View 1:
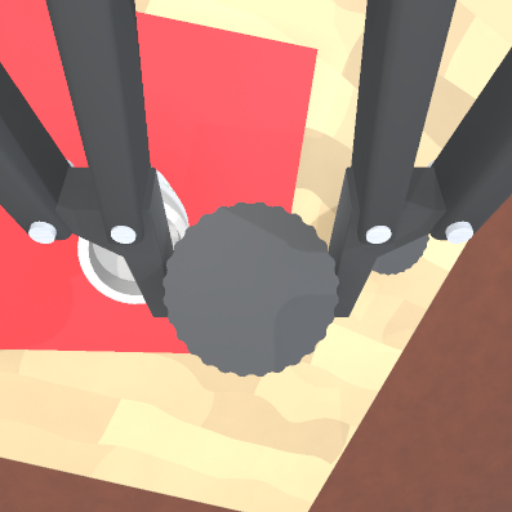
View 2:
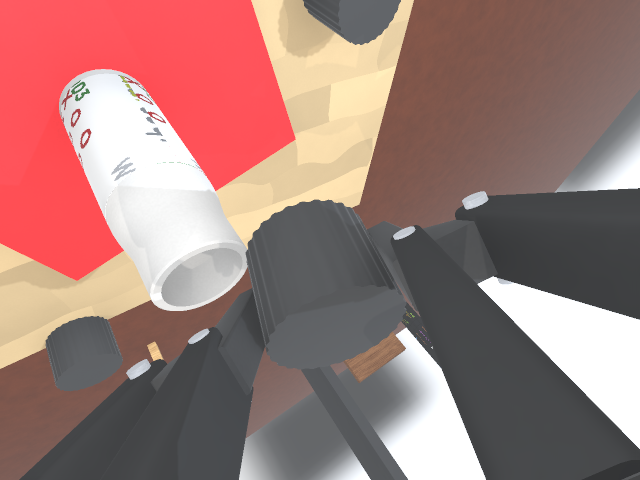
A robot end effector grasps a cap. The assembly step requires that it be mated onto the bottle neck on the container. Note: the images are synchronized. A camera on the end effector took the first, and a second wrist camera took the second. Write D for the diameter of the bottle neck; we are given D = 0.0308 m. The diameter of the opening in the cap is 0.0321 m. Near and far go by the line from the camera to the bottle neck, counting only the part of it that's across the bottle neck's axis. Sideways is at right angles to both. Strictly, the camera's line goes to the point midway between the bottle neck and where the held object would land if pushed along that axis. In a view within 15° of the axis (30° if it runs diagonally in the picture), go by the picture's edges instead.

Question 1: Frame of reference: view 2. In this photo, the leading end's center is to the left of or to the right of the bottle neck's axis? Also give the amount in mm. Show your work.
Leading end at (306, 246), bottle neck at (204, 278)
Gap along the axis ≈ 9.6 mm
Pushed straight on, it lands at (290, 225)
Its miss has a component of 100.3 px to the right
Scale that way ≈ 3.28 px/mm
Offset = 100.3 / 3.28 = 30.6 mm
Answer: Right, 30.6 mm

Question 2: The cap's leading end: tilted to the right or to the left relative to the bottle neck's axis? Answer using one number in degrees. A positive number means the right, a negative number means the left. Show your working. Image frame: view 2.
Leading end at (306, 246)
30 mm back along its center line: (338, 331)
If it were straight, that would be at (367, 323)
The difference has a component of 30.1 px to the left
At about 3.81 px/mm, that's 30.1 / 3.81 = 7.9 mm
Its rear end leans asin(7.9 / 30) = 15° that way, so its leading end points to the right
Answer: +15

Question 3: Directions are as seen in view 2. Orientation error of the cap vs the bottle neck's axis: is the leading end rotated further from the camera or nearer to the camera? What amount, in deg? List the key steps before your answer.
If it were straight, the cap would be seen about 62° from end-on
It's seen about 50° from end-on
Its rear end leans 62 - 50 = 12° nearer to the camera, so its leading end points further from the camera
Answer: Further, 12°
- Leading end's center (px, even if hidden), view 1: (250, 280)
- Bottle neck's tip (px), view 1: (137, 252)
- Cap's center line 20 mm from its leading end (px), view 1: (250, 286)
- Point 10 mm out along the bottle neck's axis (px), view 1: (137, 261)
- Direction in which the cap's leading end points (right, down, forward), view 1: [0.00, -0.11, 0.99]
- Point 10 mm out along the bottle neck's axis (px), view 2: (218, 303)
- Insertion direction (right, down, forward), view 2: [-0.57, -0.67, 0.48]
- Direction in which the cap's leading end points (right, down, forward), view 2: [-0.29, -0.69, 0.66]
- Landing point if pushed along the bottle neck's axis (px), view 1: (243, 270)

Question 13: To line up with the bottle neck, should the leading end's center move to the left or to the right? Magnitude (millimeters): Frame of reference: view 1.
Left, 25.0 mm

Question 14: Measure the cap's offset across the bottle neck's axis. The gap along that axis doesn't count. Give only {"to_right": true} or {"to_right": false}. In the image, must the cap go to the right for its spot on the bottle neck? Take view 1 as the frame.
{"to_right": false}
